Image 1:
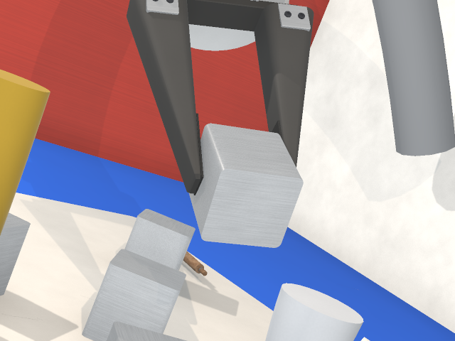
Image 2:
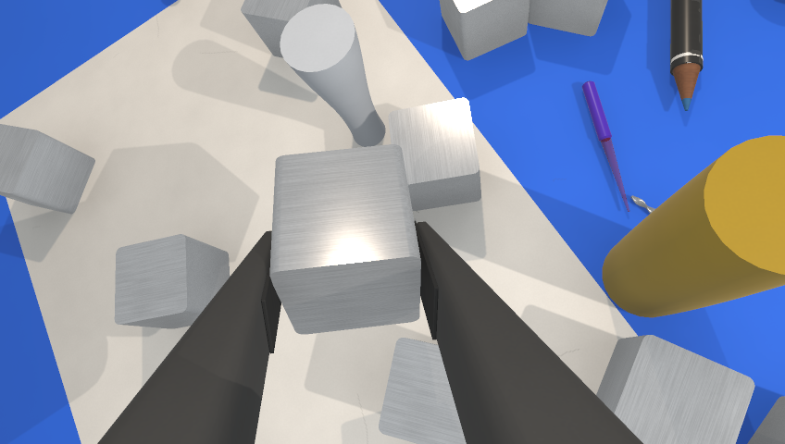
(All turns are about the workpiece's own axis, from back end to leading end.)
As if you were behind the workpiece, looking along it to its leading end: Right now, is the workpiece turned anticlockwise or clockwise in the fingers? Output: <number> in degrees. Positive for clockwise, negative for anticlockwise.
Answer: -4
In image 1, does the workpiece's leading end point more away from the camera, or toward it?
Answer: Toward
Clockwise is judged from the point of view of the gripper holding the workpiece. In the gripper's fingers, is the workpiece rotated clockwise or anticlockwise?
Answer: Anticlockwise
